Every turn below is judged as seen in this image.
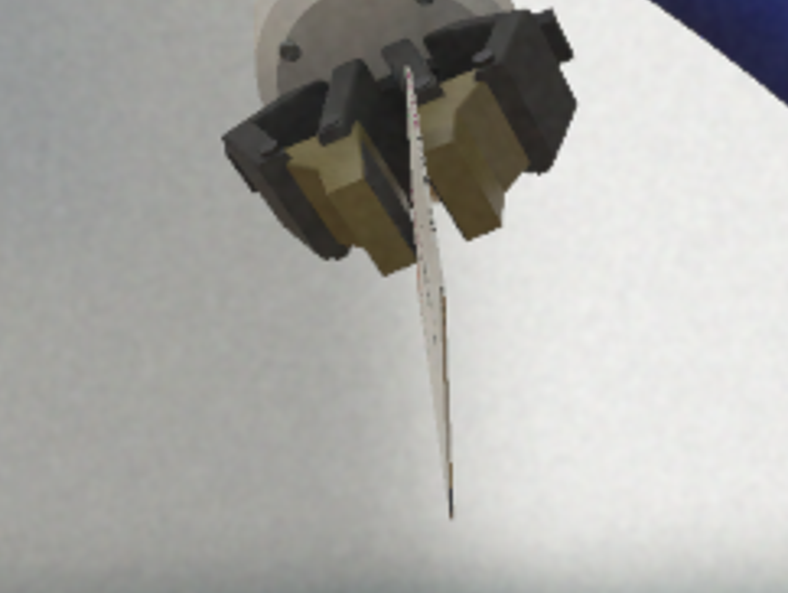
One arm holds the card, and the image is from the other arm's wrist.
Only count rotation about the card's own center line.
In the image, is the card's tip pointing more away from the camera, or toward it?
toward
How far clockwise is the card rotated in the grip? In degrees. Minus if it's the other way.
+27
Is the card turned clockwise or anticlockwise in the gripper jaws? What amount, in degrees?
clockwise, 27°
